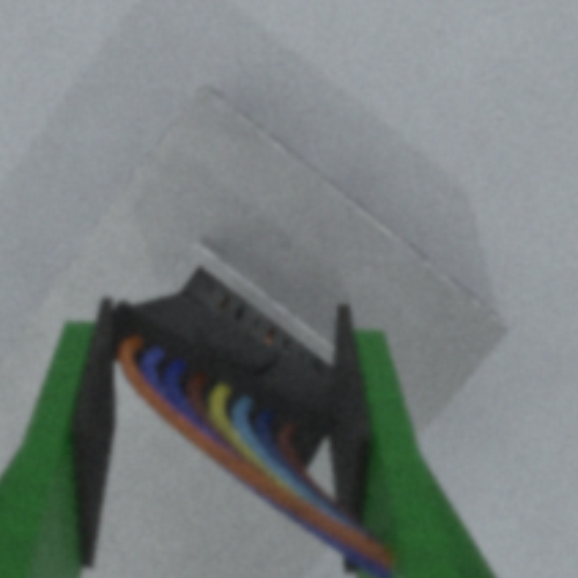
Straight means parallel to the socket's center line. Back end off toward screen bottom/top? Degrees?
Toward screen top, 6°

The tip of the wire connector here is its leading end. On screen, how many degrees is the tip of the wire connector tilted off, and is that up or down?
6°, down

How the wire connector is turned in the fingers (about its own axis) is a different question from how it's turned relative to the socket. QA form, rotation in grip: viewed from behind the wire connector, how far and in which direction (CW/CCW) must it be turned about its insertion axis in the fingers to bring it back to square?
26° CCW

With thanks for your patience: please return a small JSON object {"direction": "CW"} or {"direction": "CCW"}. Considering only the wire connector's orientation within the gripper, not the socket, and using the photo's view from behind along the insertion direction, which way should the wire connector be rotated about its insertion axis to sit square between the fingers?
{"direction": "CCW"}

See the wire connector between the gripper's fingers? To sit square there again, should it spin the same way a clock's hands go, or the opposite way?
It should spin the opposite way to a clock's hands, by 26°.

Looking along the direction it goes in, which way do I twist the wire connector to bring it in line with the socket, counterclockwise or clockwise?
Twist it 10° clockwise.

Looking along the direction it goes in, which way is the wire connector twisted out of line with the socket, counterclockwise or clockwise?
It's twisted 10° counterclockwise out of line.

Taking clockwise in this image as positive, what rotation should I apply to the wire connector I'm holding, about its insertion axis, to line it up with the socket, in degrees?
+10°

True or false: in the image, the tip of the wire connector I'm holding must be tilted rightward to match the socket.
False

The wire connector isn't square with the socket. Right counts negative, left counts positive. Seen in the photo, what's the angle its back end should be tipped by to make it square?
-7°
